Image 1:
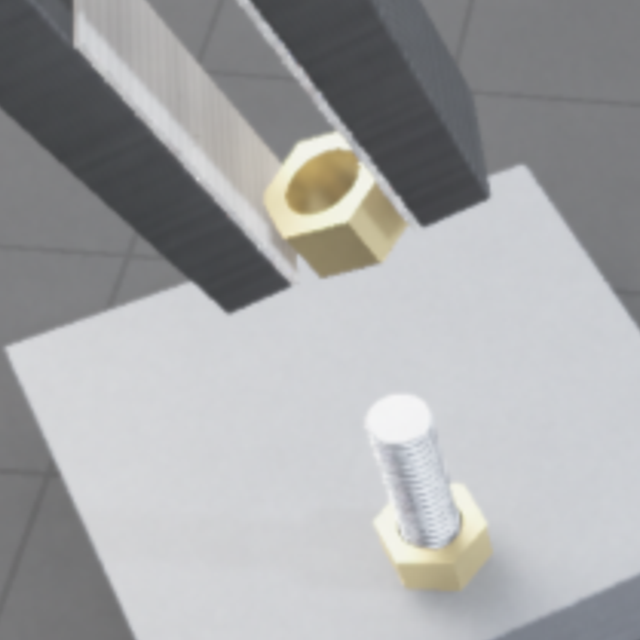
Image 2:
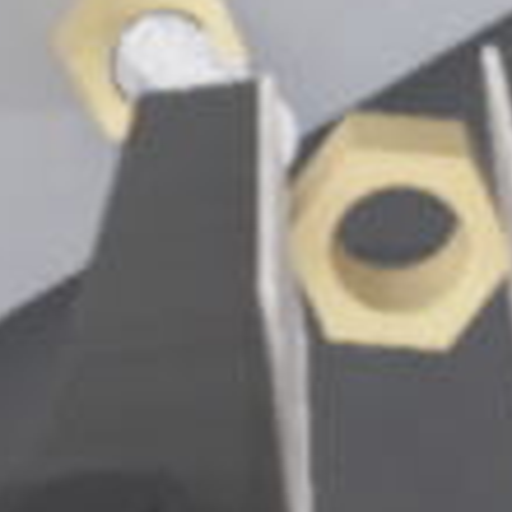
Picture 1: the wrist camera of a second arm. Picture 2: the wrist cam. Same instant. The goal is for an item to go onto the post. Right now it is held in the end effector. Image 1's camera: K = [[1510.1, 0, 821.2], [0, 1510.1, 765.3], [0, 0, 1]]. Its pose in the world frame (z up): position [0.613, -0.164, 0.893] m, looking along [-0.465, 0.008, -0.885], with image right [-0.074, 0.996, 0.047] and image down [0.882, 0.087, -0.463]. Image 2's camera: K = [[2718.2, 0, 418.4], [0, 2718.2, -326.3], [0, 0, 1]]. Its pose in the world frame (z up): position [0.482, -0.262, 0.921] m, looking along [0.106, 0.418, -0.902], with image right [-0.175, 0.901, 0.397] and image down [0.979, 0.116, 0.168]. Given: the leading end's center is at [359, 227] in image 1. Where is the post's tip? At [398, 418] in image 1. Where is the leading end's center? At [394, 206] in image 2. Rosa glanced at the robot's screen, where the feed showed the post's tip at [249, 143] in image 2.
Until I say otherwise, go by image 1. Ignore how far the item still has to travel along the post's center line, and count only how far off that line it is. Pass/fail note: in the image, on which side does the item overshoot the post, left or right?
Right
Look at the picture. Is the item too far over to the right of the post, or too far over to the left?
right
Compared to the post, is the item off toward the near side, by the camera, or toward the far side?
Toward the far side, 2.9 mm.
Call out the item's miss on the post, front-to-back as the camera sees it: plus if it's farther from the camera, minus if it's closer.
+2.9 mm
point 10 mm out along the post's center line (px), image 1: [374, 339]
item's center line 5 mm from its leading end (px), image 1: [323, 182]
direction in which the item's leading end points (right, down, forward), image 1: [0.30, 0.38, 0.87]
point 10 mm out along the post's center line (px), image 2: [314, 205]
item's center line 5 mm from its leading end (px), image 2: [399, 248]
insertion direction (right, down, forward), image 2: [-0.40, -0.17, 0.90]
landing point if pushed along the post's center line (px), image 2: [260, 87]
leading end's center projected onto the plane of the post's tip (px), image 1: [406, 390]
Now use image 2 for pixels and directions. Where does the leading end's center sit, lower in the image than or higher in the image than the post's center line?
higher
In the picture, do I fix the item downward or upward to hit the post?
Fix it downward in the picture.
